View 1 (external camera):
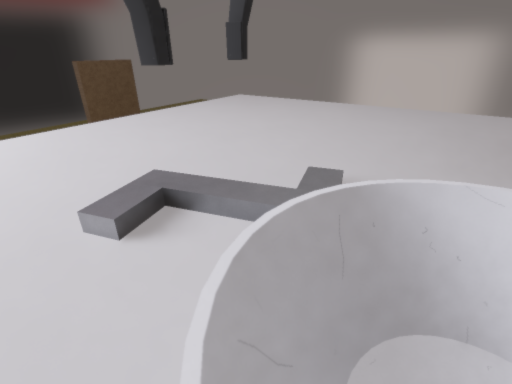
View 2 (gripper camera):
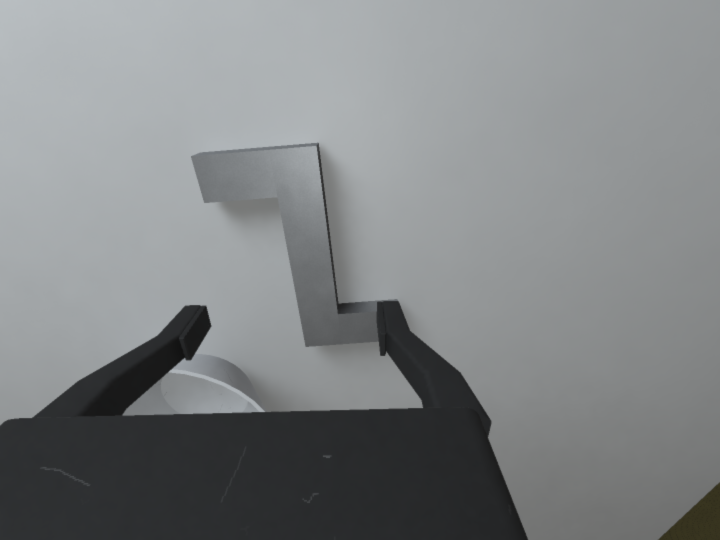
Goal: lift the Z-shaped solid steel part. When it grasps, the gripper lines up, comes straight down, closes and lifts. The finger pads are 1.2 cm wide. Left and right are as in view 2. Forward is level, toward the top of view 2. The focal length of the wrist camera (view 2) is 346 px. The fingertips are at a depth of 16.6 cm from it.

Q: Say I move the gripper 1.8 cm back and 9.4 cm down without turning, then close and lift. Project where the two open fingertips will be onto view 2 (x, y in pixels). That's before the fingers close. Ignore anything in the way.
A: [260, 263] and [367, 260]

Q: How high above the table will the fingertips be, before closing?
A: 0.6 cm

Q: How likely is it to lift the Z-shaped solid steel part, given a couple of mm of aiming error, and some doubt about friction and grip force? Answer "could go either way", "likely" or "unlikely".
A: likely
